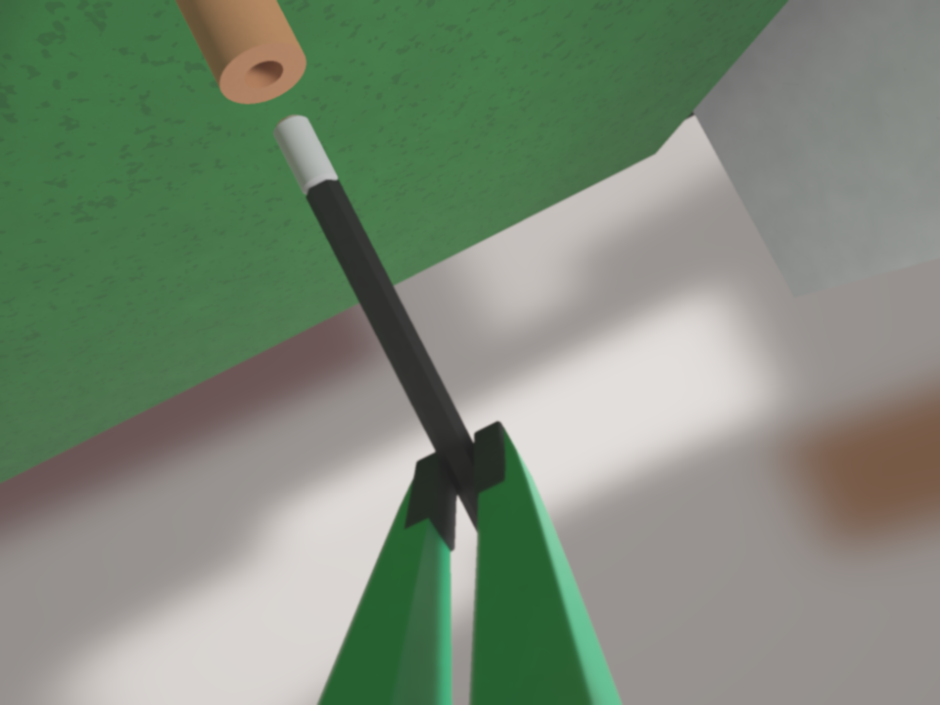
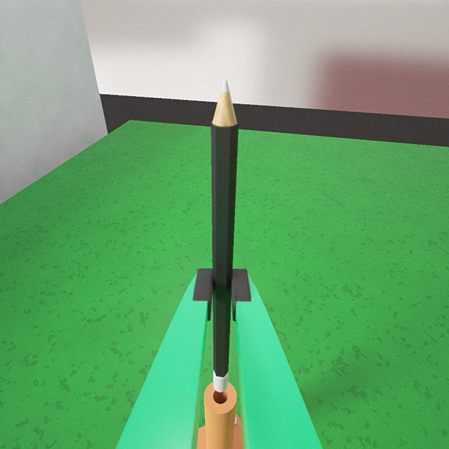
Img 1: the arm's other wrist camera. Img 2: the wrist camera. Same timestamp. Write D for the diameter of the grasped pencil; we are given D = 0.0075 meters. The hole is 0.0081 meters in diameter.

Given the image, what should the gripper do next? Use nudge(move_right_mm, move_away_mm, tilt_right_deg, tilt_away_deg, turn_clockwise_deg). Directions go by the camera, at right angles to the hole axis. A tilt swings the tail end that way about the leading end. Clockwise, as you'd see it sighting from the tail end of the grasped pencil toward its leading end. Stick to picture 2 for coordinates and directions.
nudge(0.0, 0.0, 0, 0, 0)
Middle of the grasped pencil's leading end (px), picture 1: (288, 123)
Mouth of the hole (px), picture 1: (264, 74)
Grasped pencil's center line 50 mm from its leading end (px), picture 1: (403, 346)
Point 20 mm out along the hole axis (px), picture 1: (308, 162)
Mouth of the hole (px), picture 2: (220, 396)
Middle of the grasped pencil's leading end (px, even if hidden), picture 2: (220, 385)
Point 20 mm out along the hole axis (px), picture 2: (220, 377)
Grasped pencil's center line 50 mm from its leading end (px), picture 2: (221, 326)
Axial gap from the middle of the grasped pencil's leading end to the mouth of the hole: 11.1 mm
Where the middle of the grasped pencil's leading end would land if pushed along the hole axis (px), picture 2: (220, 396)
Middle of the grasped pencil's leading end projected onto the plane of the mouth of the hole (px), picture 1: (264, 74)
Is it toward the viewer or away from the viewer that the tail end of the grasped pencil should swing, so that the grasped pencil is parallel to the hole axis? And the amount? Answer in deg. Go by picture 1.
0 deg
